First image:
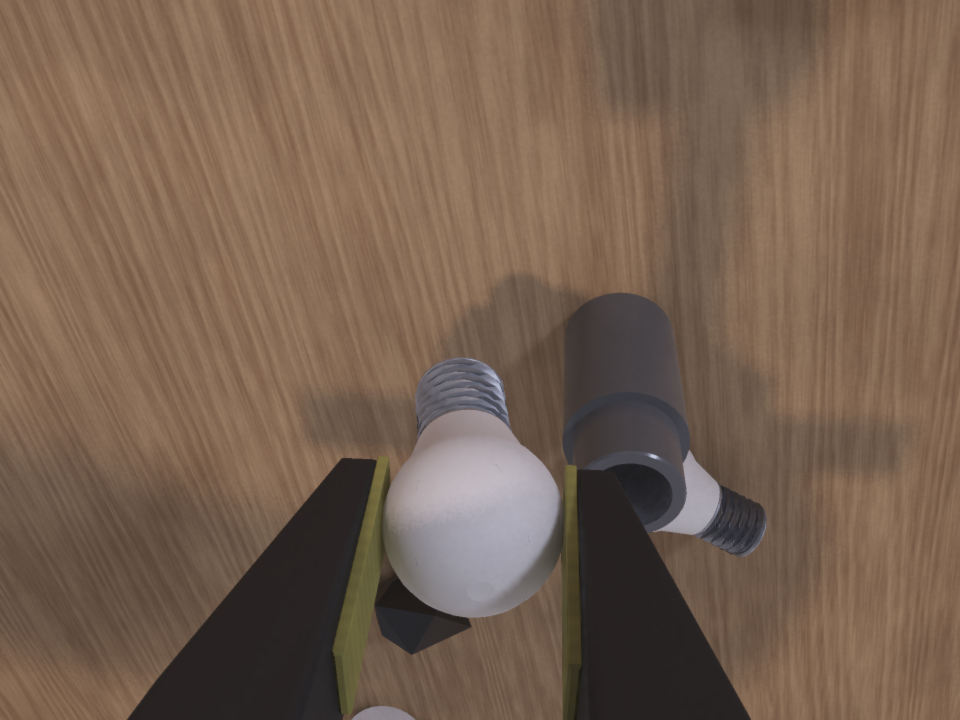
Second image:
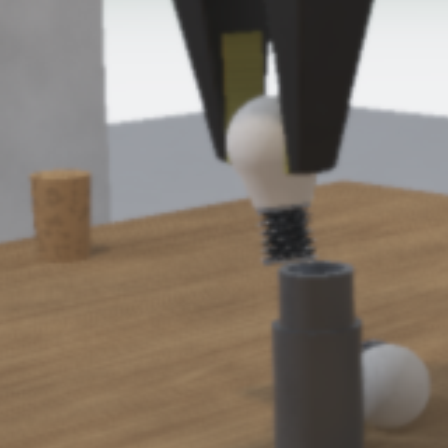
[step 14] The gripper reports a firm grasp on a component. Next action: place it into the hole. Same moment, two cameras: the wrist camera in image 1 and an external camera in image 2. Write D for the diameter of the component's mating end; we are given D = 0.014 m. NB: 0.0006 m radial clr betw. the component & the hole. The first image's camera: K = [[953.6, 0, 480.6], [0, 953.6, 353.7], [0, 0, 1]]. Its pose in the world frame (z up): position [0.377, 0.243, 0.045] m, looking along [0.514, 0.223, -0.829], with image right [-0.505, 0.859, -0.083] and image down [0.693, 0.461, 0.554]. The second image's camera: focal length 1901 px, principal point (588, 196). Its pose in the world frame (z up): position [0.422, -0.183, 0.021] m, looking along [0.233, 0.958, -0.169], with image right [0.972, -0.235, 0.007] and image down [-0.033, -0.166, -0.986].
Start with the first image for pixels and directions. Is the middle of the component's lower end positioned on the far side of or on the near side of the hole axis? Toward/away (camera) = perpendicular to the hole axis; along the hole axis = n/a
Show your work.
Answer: The first image: leading end at (459, 391), hole at (629, 496)
The second image: leading end at (290, 261), hole at (316, 268)
Let g be the gap along the axis, d the offset away from the first image's camera, and s the offset to the right in the first image
s ≈ -28.8 mm
In the first image it looks -17.3 mm out along the axis: 0.67 g + 0.74 d + 0.09 s = -17.3
In the second image it looks 1.7 mm out along the axis: 0.98 g + 0.12 d + 0.16 s = 1.7
Solving: g = 10.0 mm, d = -28.9 mm
=> Near side

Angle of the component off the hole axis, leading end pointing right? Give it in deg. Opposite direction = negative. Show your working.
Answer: Leading end at (459, 391)
30 mm back along its center line: (474, 527)
If it were straight, that would be at (436, 527)
The difference has a component of 37.9 px right
At about 7.7 px/mm, that's 37.9 / 7.7 = 4.9 mm
Its tail end leans asin(4.9 / 30) = 9° that way, so its leading end points left
=> -9

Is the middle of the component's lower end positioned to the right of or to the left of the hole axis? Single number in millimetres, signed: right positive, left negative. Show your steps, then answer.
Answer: Leading end at (459, 391), hole at (629, 496)
Gap along the axis ≈ 10.2 mm
Pushed straight in, it lands at (465, 355)
Its miss has a component of 168.2 px left
Scale that way ≈ 5.85 px/mm
Offset = 168.2 / 5.85 = 28.8 mm
=> -28.8

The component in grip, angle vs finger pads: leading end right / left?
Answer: Left
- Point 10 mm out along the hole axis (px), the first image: (632, 536)
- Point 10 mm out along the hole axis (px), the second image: (315, 231)
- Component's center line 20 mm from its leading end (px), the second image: (280, 180)
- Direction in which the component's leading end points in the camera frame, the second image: [0.11, 0.99, 0.05]
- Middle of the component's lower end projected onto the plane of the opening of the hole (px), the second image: (290, 302)
